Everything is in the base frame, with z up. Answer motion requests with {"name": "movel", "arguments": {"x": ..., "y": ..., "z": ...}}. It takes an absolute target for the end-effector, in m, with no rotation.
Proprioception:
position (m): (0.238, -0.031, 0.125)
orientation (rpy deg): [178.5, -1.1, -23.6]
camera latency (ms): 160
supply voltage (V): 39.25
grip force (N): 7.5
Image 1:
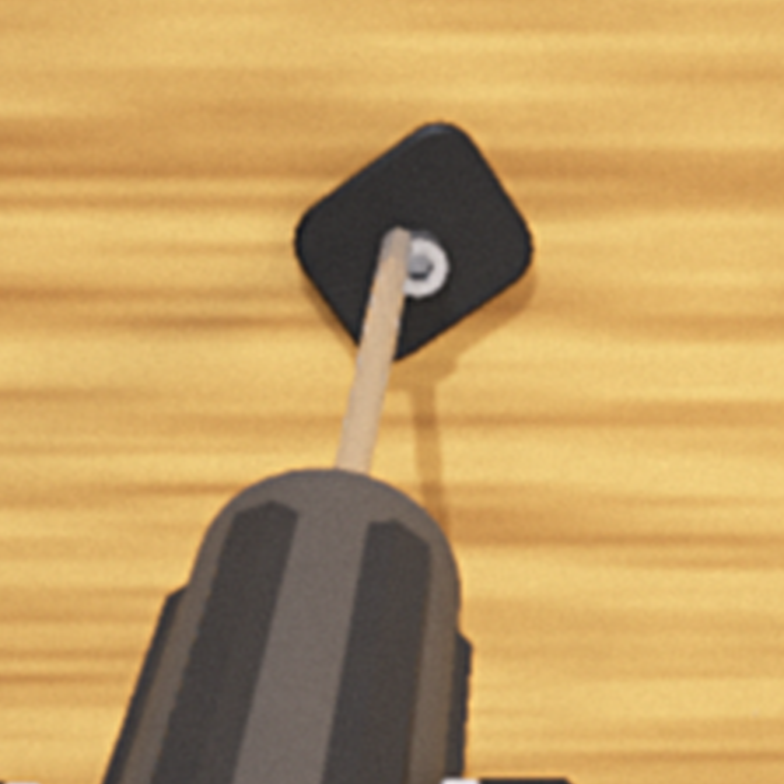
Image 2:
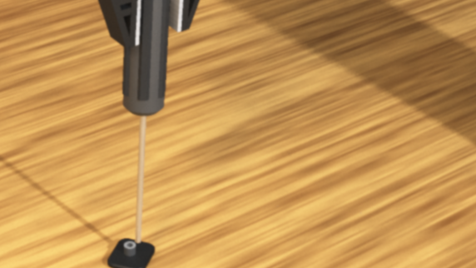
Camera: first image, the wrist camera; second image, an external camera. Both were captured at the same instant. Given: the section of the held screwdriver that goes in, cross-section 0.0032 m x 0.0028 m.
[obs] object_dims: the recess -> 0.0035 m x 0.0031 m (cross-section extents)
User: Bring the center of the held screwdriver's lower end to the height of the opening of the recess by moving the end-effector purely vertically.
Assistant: {"name": "movel", "arguments": {"x": 0.238, "y": -0.031, "z": 0.121}}
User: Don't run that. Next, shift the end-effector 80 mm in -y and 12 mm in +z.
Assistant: {"name": "movel", "arguments": {"x": 0.238, "y": -0.111, "z": 0.137}}
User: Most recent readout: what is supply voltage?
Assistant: 39.25 V
